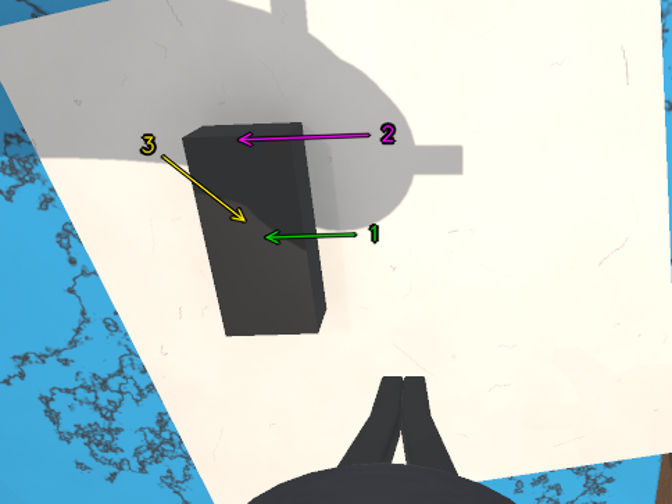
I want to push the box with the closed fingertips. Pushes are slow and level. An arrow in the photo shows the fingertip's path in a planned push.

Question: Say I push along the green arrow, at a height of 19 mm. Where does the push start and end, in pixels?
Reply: From (354, 234) to (266, 237)

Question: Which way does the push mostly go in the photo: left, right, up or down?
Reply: left

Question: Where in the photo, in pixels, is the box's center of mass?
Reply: (262, 233)

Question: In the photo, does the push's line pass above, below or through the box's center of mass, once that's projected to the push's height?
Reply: Through it

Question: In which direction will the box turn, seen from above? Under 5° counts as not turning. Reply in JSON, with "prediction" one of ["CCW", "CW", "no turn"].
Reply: {"prediction": "no turn"}
